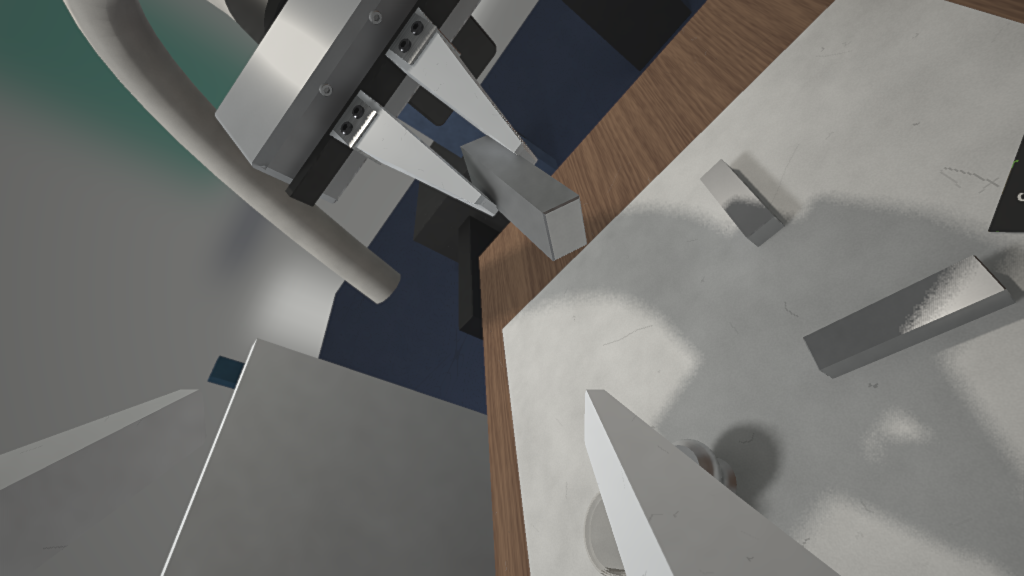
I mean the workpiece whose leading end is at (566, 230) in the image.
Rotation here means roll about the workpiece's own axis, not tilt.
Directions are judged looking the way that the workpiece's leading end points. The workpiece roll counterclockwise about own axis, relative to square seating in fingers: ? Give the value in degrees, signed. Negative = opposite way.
31.6
